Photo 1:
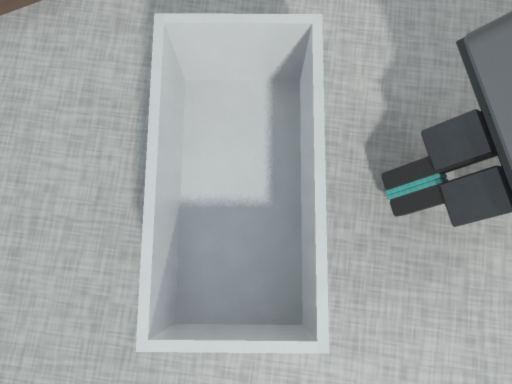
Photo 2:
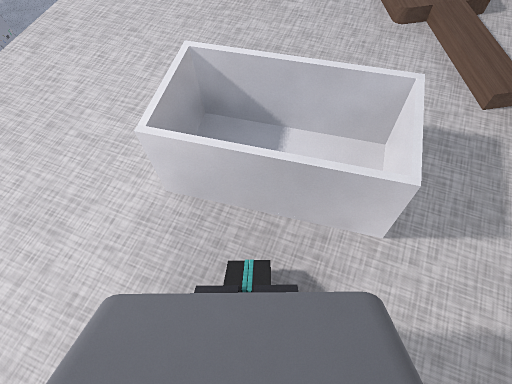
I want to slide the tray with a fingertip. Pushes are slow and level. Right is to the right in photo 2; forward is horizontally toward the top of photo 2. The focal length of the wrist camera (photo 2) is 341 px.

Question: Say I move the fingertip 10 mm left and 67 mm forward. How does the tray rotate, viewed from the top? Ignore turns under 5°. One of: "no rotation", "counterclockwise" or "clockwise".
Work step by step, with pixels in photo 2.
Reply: The push goes from (249, 268) to (234, 159).
In photo 2, it goes mostly up.
The center of mass is at (282, 144). Projected to the push's height, it's at (281, 156).
The push's line passes left of the center of mass.
Pushing up, left of the center of mass, turns it clockwise.
Answer: clockwise
